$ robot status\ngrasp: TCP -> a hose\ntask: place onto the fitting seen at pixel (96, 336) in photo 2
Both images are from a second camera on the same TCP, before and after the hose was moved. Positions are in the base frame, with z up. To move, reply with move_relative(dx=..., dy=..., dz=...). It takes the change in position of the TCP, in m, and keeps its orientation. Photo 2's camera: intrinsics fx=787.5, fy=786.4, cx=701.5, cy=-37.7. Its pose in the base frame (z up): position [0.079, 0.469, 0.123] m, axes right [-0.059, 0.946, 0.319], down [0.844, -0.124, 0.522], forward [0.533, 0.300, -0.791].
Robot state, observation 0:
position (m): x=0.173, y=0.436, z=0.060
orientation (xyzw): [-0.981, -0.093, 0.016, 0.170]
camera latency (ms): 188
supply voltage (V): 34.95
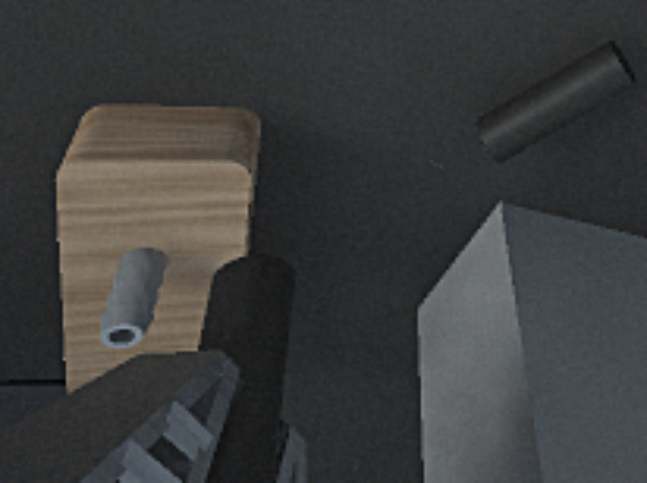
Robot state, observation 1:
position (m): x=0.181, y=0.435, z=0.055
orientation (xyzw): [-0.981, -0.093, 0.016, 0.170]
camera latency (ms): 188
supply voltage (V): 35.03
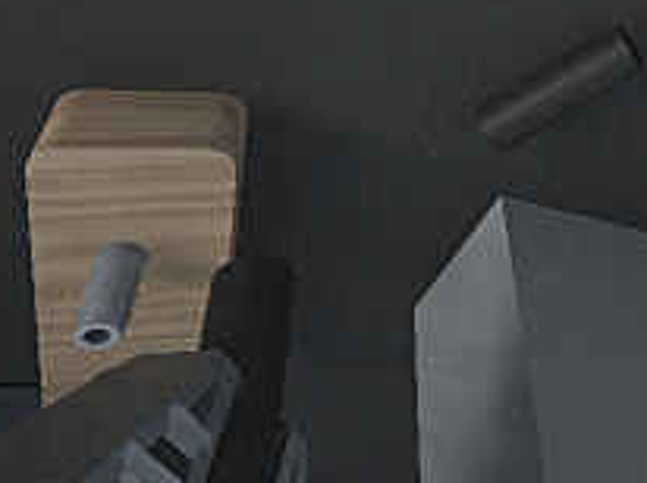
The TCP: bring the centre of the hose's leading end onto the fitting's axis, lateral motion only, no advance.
move_relative(dx=0.016, dy=-0.026, dz=0.000)
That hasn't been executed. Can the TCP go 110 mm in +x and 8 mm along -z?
move_relative(dx=0.110, dy=0.000, dz=-0.008)
